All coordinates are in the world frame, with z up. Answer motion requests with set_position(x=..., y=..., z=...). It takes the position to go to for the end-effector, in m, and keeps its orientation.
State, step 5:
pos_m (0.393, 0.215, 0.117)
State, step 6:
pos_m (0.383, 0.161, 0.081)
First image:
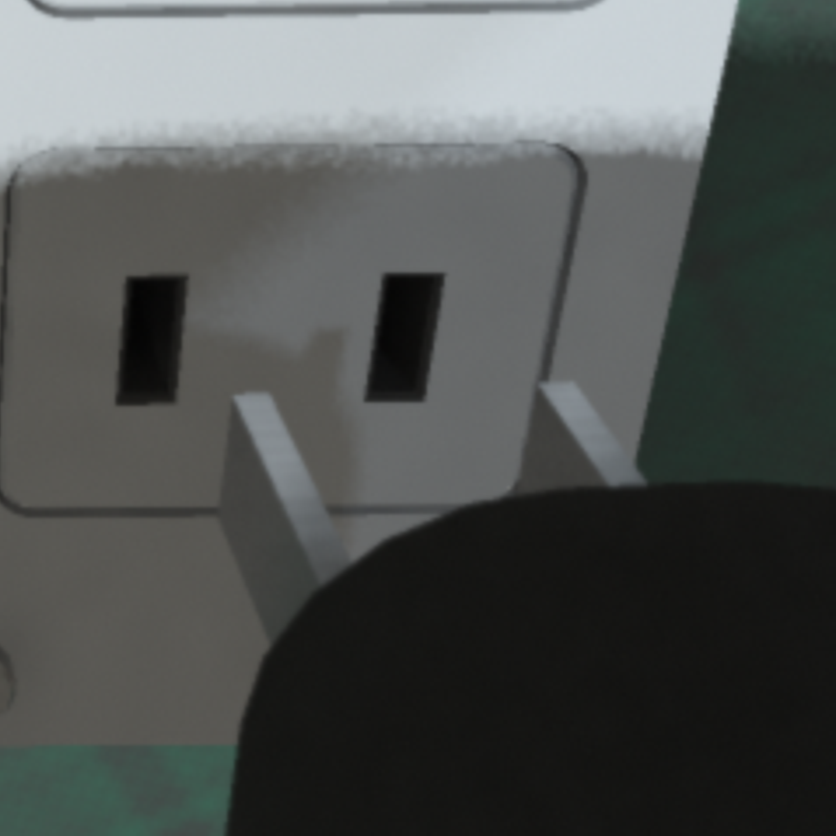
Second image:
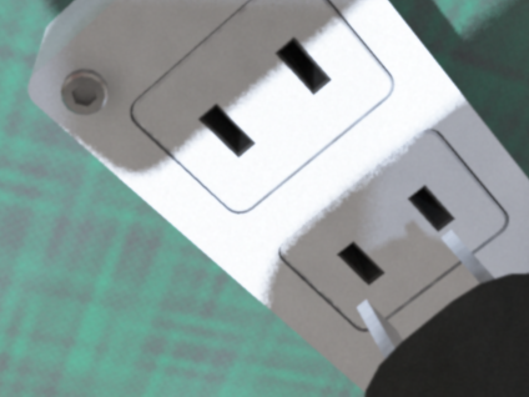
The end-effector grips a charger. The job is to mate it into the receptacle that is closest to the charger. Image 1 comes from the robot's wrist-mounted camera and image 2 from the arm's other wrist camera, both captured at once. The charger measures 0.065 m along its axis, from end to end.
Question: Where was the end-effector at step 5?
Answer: (0.393, 0.215, 0.117)

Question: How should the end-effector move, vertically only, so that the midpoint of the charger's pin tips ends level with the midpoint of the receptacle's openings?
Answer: set_position(x=0.383, y=0.161, z=0.065)
